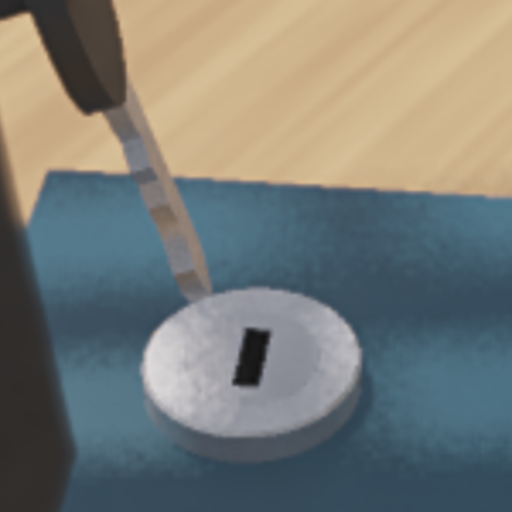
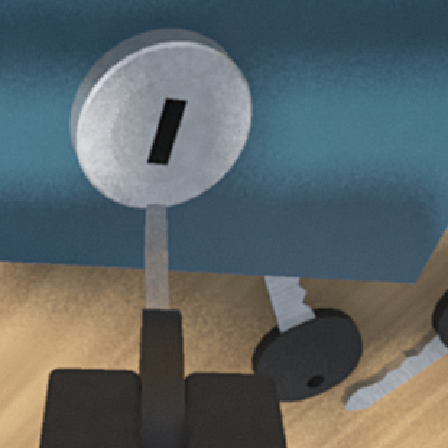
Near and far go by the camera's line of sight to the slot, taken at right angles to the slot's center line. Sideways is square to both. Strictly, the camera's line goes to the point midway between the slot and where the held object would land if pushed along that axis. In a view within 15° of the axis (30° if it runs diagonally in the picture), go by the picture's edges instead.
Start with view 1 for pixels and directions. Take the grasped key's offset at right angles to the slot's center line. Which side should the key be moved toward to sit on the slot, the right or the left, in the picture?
right

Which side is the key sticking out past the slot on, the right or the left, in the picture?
left

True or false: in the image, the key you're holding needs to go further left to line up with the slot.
False

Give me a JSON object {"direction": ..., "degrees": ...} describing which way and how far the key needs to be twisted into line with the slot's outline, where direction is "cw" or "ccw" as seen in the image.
{"direction": "cw", "degrees": 12.9}

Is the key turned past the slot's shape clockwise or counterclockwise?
counterclockwise

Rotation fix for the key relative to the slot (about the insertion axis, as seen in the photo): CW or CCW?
CW

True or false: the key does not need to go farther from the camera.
False

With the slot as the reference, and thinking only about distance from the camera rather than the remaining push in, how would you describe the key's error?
Closer to the camera than the target

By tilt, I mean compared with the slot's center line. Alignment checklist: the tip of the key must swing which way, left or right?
left

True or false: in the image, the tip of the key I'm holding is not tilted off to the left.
True

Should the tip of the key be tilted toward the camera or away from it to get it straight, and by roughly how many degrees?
Away from the camera, 3.1°
